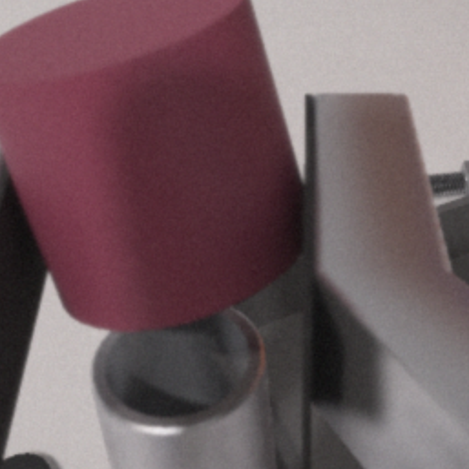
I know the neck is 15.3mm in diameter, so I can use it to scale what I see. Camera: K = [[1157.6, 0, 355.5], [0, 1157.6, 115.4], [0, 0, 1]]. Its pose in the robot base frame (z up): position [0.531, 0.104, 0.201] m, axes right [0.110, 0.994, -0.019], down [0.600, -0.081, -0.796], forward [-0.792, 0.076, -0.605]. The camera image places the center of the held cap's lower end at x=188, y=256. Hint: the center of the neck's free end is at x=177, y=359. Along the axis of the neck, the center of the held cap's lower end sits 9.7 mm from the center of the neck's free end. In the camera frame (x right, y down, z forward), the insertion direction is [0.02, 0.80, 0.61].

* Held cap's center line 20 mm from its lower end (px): x=115, y=37
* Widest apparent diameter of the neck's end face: 178 px
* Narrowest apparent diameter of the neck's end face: 132 px
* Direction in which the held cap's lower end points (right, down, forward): [0.23, 0.90, 0.38]
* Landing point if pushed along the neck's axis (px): x=200, y=335
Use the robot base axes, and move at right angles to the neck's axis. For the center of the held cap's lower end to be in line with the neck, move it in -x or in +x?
+x
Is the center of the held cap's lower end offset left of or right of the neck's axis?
Right
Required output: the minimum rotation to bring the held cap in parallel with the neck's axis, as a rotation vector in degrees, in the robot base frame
[-11, 15, 0]
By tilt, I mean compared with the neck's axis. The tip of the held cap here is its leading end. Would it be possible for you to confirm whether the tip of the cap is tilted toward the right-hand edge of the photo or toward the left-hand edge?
It is tilted toward the right-hand edge.
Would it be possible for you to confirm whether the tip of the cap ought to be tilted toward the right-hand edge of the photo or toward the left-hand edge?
It ought to be tilted toward the left-hand edge.
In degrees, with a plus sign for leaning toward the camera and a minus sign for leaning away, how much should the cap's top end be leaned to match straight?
+17°
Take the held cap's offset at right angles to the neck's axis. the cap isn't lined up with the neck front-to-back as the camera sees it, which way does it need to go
forward, toward the camera
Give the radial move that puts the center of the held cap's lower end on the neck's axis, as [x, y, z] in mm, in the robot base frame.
[2.6, -2.0, 0.0]
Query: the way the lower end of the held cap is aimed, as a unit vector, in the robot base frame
[0.26, 0.19, -0.95]
